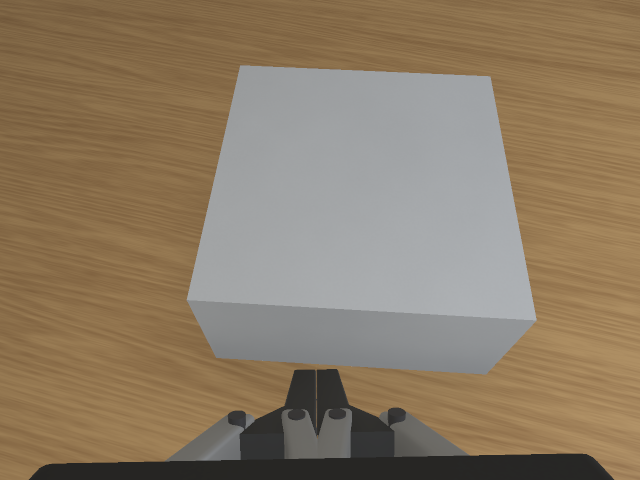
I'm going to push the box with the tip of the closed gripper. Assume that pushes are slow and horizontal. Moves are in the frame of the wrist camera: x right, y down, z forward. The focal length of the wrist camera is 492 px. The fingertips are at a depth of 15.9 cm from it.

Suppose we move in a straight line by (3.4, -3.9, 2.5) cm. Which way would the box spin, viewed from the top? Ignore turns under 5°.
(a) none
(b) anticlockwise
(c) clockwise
b
